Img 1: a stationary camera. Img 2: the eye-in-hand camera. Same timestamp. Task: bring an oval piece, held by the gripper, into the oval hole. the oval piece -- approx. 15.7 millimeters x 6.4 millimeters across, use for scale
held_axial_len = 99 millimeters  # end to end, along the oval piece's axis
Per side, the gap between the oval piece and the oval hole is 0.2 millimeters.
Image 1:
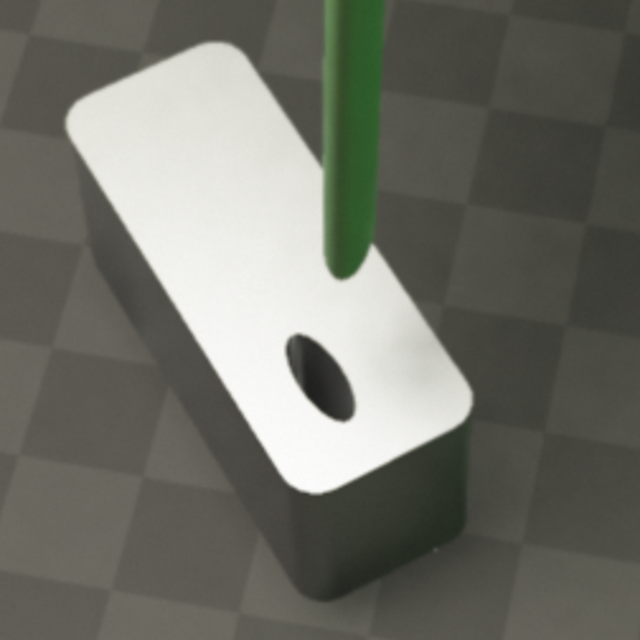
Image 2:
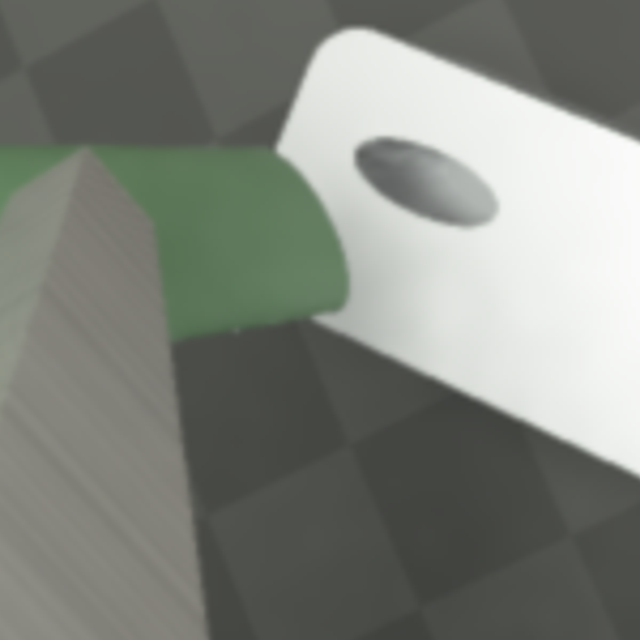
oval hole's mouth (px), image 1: (320, 377)
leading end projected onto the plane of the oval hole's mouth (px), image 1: (354, 359)
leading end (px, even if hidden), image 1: (348, 234)
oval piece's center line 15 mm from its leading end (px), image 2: (234, 234)
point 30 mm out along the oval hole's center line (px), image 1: (312, 255)
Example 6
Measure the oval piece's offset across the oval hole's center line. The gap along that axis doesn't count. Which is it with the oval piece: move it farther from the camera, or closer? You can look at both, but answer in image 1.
Move it closer to the camera, 2.6 mm.
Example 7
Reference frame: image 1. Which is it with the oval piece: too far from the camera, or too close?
Too far from the camera, 2.6 mm.
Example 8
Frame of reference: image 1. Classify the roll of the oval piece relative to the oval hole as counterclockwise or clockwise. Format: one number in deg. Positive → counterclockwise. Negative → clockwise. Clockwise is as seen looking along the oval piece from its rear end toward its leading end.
-37
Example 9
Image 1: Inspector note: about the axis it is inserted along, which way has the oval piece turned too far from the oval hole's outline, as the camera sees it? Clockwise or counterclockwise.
clockwise
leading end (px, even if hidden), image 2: (301, 229)
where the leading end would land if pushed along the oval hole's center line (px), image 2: (407, 234)
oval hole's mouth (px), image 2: (425, 181)
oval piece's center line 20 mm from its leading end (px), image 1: (351, 137)
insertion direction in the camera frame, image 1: [0.00, 0.48, 0.88]
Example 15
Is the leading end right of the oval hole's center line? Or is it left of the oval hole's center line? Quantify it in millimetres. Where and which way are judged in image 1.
4.7 mm right
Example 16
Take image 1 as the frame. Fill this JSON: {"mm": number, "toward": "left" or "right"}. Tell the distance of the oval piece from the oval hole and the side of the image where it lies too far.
{"mm": 4.7, "toward": "right"}
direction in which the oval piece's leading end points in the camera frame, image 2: [0.34, 0.14, 0.93]
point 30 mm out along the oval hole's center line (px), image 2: (323, 169)
